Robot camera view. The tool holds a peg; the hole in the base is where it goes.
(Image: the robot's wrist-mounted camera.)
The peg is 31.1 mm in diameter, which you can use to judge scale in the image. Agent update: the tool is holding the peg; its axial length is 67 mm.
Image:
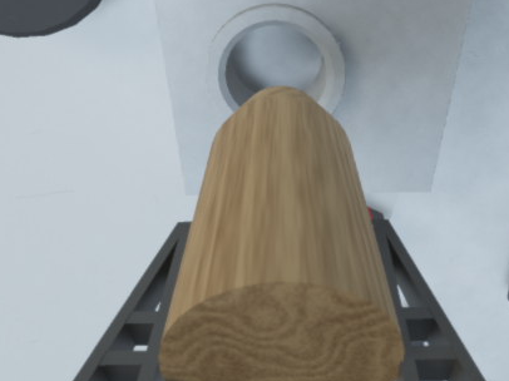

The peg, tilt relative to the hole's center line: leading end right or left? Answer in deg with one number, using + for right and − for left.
0
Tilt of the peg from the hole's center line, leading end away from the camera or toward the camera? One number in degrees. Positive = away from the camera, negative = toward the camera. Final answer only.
0
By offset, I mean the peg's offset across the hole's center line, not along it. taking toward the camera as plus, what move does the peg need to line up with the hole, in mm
+0.6 mm
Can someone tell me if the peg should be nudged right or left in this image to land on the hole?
It should be nudged left.
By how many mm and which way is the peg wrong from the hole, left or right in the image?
1.5 mm right
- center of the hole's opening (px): (276, 79)
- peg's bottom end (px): (281, 124)
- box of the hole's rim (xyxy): [224, 27, 327, 124]
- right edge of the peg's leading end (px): (322, 124)
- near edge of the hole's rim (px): (276, 27)
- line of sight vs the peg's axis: 27 degrees
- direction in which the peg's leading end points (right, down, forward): [-0.05, -0.55, 0.83]
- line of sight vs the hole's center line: 22 degrees
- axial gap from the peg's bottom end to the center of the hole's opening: 28.4 mm
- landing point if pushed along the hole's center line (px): (281, 81)
